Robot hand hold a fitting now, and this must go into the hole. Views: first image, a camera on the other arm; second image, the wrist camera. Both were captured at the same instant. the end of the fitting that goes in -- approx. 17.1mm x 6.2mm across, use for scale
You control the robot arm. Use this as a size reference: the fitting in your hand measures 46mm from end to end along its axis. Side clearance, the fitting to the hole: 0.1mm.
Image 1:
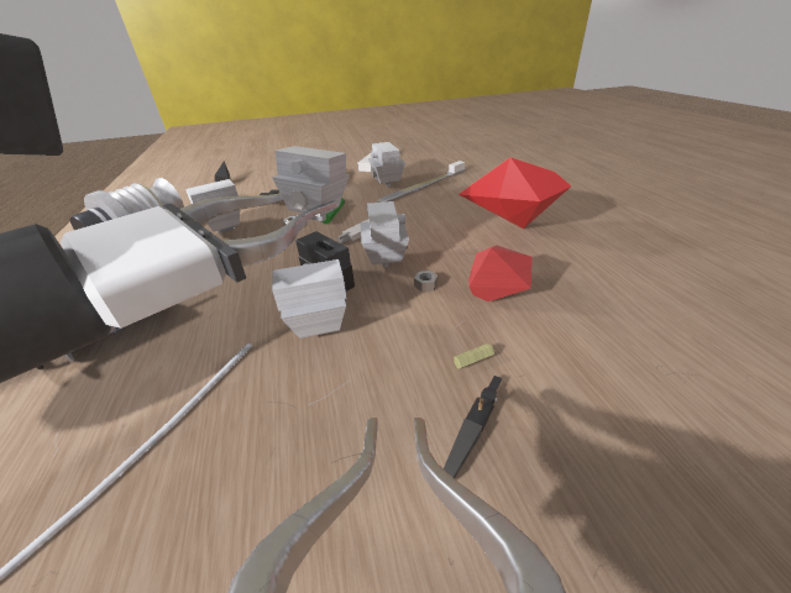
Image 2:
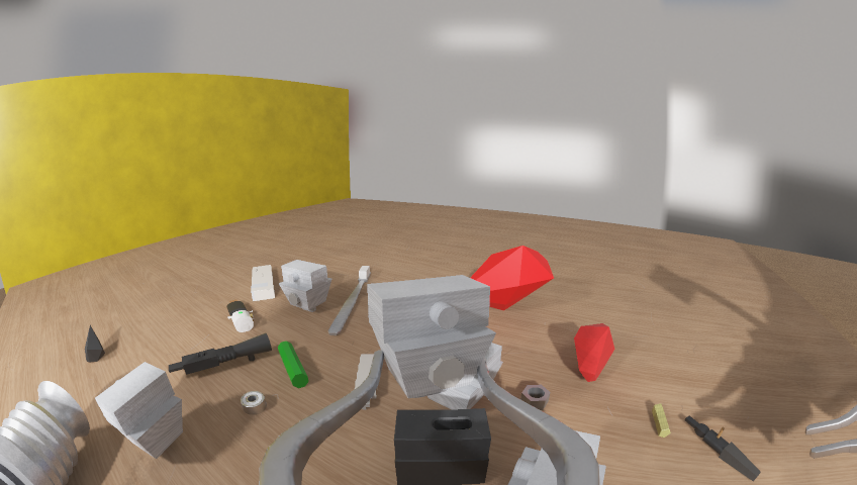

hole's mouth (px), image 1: (325, 245)
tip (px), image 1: (314, 218)
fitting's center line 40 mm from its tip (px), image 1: (311, 161)
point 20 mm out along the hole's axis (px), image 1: (320, 220)
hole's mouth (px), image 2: (452, 423)
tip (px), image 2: (428, 391)
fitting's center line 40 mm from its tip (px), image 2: (427, 301)
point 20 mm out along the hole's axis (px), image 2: (454, 389)
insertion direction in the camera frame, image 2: [0.00, 0.97, 0.26]
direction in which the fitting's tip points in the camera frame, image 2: [0.00, 0.99, 0.13]
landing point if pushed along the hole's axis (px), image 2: (428, 420)
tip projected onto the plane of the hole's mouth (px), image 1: (318, 239)
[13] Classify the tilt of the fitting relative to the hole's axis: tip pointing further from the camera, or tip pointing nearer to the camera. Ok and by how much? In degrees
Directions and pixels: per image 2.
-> nearer, 8°
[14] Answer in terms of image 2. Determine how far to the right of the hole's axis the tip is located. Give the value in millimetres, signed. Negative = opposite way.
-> -10.8
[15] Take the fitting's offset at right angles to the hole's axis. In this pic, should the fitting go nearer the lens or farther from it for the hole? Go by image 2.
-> Nearer
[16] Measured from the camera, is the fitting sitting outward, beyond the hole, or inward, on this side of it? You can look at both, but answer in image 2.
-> Outward
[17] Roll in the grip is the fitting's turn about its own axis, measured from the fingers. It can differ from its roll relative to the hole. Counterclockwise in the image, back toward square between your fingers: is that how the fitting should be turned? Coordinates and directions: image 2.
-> No
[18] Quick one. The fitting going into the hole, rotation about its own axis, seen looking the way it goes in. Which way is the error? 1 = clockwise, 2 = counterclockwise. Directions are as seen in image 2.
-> 2
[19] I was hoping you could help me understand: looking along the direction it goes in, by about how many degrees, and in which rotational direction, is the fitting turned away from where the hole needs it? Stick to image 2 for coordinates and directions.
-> 23° counterclockwise
